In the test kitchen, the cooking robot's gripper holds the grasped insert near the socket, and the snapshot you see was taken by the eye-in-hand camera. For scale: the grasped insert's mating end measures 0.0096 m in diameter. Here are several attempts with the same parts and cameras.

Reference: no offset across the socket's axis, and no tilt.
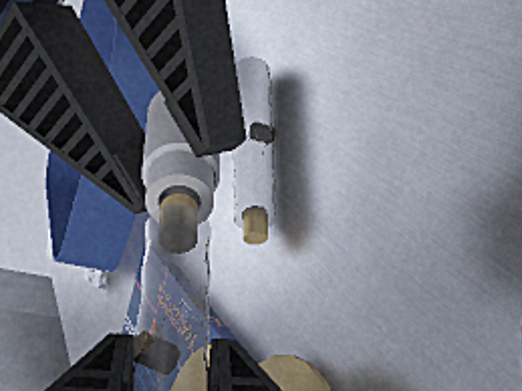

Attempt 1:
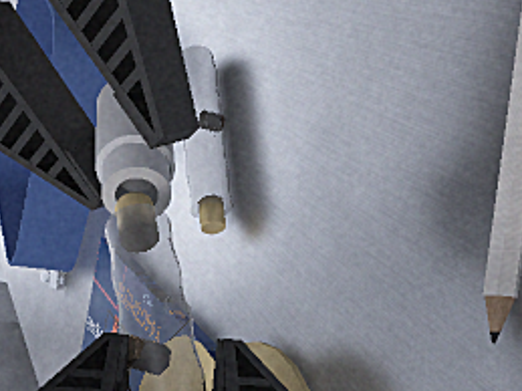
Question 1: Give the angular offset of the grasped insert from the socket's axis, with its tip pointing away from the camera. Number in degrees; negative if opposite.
0
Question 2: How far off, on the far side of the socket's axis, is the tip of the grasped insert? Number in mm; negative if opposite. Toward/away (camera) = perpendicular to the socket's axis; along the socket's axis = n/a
1
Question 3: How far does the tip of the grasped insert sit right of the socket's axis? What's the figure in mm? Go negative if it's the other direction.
-1
